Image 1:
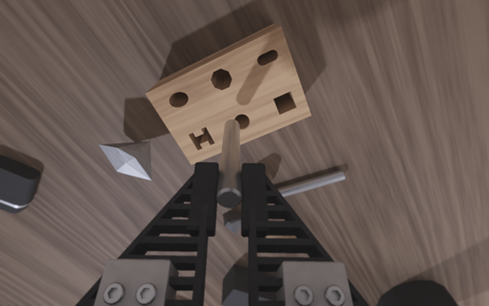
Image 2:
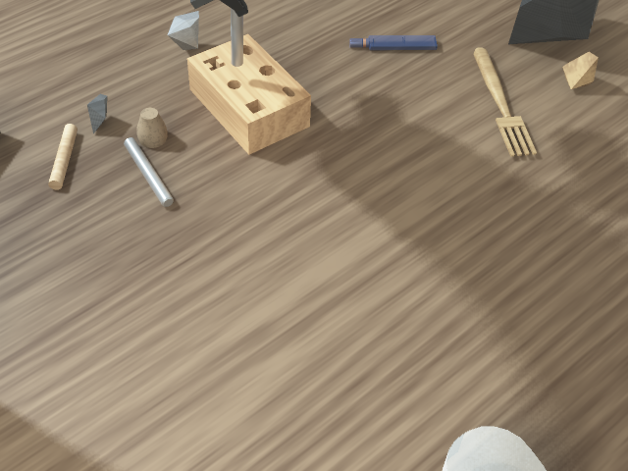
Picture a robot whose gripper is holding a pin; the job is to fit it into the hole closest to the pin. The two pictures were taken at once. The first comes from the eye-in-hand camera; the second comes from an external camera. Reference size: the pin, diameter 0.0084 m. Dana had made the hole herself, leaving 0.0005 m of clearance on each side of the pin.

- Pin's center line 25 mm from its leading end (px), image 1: [231, 145]

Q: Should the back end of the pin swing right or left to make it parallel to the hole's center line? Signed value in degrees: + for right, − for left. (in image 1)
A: 0

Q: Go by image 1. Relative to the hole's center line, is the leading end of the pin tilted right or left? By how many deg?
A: 0°
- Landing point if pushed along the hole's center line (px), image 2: [237, 78]
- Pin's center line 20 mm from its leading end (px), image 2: [237, 40]
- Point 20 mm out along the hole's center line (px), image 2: [233, 61]
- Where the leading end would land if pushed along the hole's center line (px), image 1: [232, 117]

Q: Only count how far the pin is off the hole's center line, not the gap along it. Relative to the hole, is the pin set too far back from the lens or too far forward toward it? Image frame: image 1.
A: Too far forward toward the lens, 2.9 mm.

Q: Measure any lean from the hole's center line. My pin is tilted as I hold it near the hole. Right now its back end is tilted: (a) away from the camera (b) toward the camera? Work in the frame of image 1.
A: b

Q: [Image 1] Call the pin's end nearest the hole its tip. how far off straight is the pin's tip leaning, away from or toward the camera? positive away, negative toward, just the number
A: +2°
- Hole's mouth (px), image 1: [241, 121]
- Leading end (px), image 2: [237, 63]
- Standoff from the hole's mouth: 13.4 mm
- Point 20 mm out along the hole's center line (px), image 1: [242, 136]
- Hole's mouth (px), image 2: [234, 84]
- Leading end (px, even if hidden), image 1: [232, 125]
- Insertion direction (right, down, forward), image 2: [-0.03, 0.65, 0.76]

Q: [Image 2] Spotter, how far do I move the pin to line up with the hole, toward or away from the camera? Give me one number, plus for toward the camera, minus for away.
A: +5.9 mm

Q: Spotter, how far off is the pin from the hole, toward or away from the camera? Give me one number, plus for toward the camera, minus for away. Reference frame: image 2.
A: -5.9 mm
